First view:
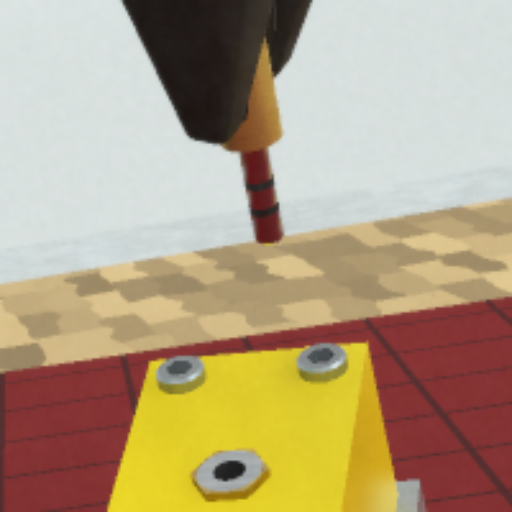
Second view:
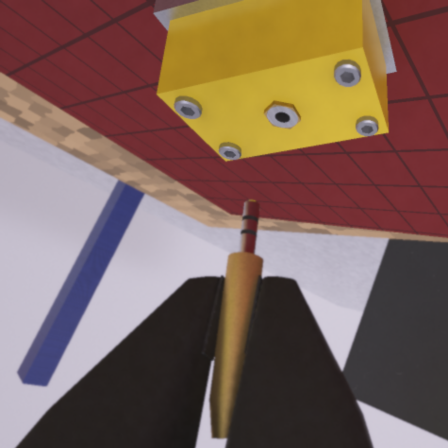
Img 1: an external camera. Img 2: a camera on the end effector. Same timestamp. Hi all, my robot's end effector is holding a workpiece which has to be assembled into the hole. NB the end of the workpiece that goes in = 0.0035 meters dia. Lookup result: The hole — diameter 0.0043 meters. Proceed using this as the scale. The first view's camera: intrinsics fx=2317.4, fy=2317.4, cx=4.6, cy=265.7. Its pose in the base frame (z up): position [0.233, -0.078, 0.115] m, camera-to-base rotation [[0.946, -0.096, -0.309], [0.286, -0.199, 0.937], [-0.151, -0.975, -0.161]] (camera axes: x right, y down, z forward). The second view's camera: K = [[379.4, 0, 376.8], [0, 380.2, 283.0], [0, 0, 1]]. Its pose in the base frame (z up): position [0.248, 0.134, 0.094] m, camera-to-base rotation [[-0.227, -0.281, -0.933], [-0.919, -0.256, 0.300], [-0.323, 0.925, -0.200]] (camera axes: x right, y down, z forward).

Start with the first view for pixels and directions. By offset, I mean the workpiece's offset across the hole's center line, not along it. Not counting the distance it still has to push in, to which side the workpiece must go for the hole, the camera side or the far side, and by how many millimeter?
To the far side, 3.1 mm.
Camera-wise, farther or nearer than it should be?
Nearer
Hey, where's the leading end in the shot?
(270, 239)
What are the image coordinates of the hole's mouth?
(229, 470)
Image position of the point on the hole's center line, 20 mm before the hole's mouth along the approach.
(197, 342)
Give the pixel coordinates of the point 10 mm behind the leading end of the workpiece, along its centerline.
(256, 167)
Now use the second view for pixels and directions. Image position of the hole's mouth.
(282, 117)
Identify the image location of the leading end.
(252, 202)
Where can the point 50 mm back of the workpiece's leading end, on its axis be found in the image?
(225, 434)
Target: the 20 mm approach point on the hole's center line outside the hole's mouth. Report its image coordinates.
(278, 178)
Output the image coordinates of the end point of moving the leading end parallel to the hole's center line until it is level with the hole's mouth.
(262, 85)
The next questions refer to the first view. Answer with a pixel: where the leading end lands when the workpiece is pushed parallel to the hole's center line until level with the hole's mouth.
(320, 465)
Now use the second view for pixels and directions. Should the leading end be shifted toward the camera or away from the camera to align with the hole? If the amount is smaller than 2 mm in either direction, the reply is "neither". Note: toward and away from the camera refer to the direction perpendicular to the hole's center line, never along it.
Away
